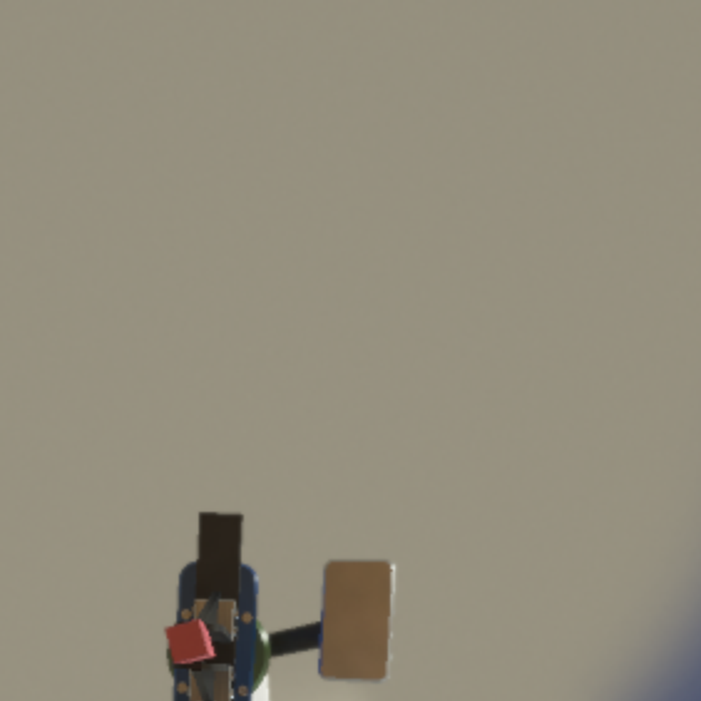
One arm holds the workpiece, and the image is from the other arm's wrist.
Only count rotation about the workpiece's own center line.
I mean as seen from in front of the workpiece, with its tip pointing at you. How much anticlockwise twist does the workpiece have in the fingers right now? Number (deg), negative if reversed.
+17.9

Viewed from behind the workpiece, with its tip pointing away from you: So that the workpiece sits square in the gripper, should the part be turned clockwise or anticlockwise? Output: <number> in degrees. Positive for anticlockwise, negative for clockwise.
+17.9
